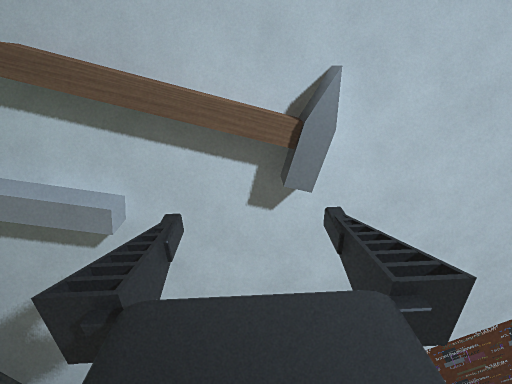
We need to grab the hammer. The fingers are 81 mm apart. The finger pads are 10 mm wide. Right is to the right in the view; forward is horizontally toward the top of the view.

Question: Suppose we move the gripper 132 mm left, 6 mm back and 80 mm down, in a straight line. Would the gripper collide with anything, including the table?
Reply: No

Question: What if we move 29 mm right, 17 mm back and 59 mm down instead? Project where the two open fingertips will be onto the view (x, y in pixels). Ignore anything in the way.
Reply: (238, 200) and (337, 196)

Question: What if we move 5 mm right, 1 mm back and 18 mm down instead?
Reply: (196, 209) and (323, 204)

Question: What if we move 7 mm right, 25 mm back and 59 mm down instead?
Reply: (211, 209) and (309, 205)

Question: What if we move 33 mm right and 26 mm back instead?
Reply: (241, 257) and (371, 251)
